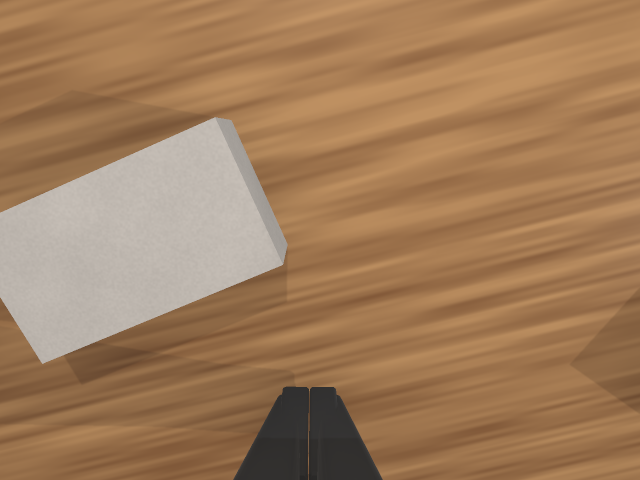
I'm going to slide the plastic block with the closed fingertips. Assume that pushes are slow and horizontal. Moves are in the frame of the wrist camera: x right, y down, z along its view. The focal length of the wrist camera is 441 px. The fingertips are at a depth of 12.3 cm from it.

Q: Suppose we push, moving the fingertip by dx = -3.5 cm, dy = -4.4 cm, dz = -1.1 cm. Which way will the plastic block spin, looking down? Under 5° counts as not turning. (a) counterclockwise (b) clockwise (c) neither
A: c

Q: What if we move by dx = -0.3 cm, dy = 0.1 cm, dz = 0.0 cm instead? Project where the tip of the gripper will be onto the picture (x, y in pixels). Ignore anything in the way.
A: (299, 420)

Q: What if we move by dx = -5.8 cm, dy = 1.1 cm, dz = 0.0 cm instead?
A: (98, 457)
